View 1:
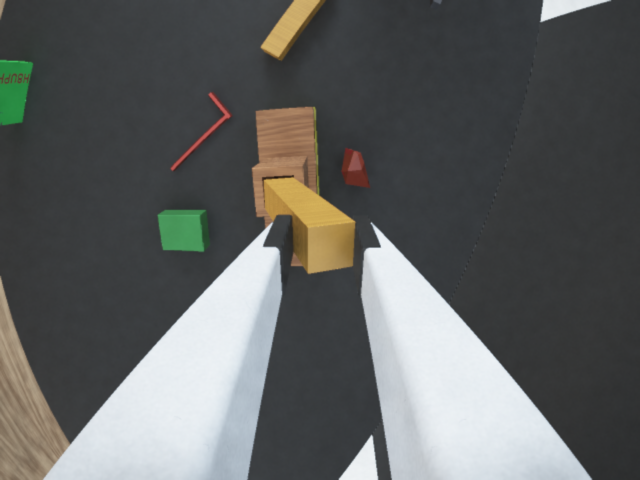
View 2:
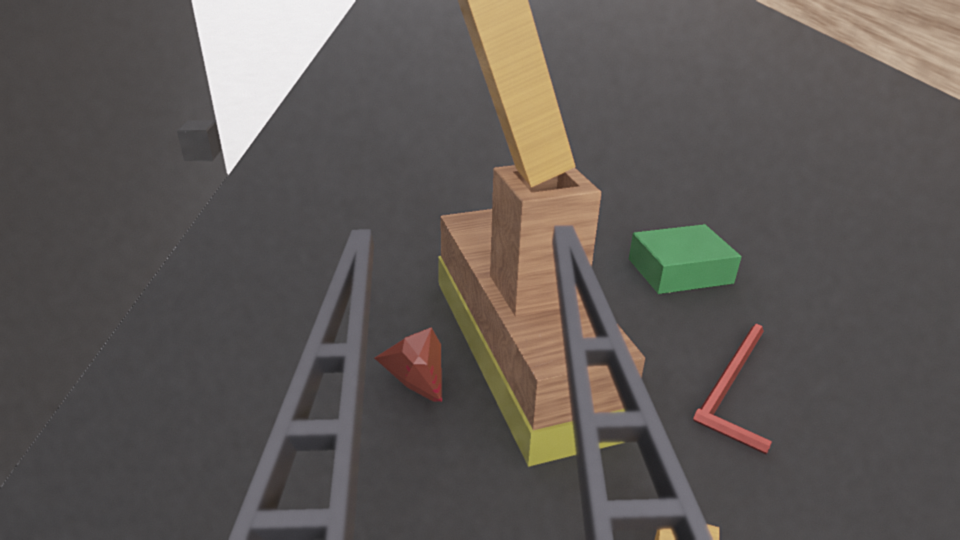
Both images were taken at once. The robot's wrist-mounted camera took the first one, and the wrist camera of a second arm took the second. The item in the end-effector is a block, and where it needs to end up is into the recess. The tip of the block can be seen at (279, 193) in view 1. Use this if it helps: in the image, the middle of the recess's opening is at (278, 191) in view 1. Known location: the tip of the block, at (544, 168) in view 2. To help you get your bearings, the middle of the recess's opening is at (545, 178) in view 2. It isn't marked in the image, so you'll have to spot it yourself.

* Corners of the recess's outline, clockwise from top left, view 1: (261, 177), (293, 175), (295, 206), (264, 207)
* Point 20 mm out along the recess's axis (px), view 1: (273, 200)
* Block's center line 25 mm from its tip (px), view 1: (290, 205)
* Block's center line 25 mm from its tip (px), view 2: (524, 103)
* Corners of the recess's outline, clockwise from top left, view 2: (512, 171), (558, 166), (580, 186), (531, 192)
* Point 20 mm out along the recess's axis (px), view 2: (550, 123)
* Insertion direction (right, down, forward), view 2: [-0.02, 0.84, 0.54]
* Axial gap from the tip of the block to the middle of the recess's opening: 0.004 m
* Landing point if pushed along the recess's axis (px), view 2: (544, 179)
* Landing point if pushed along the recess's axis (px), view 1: (280, 191)
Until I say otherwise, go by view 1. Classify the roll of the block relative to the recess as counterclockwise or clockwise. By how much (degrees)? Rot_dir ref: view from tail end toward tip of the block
2.7° clockwise
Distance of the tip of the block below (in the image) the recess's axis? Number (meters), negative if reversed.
0.000
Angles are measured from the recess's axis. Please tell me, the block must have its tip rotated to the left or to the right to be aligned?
To the right.
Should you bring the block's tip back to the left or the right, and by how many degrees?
The right, 20.5°
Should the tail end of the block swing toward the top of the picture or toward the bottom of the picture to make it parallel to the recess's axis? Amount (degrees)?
1.4° up
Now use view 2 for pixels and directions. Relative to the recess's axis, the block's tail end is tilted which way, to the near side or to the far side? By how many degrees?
6.9° to the near side
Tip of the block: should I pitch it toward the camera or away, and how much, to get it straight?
Toward, 6.9°
